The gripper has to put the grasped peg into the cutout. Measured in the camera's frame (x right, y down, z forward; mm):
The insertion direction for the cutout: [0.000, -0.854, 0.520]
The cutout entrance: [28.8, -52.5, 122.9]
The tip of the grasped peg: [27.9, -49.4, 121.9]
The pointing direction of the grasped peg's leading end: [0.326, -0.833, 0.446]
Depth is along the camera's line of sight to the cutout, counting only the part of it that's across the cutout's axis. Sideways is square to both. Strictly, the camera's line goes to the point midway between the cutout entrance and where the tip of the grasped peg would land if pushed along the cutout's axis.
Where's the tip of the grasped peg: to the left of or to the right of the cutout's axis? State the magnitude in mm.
1.1 mm left
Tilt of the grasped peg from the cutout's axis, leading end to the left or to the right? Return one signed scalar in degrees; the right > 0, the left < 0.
19
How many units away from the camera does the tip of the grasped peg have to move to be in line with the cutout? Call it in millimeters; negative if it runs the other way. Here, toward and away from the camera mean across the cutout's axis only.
-0.4
